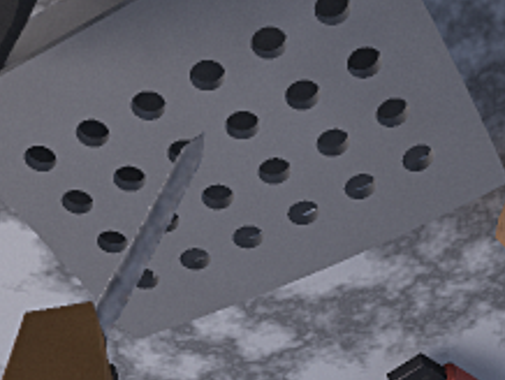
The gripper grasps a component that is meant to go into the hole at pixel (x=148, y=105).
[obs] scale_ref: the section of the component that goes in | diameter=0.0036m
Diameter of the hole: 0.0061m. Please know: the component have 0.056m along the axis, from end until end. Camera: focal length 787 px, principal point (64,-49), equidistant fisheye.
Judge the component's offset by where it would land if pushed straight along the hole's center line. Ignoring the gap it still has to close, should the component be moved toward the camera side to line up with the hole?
No
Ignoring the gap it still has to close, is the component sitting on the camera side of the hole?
Yes
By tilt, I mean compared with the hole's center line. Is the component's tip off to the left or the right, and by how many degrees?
The right, 17°
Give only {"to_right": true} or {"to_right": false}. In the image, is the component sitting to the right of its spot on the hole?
{"to_right": true}
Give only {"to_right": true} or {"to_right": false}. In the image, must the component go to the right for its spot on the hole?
{"to_right": false}
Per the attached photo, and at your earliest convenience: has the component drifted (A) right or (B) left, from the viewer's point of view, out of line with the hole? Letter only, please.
A
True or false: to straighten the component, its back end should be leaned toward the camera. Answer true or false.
true
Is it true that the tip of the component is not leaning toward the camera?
No
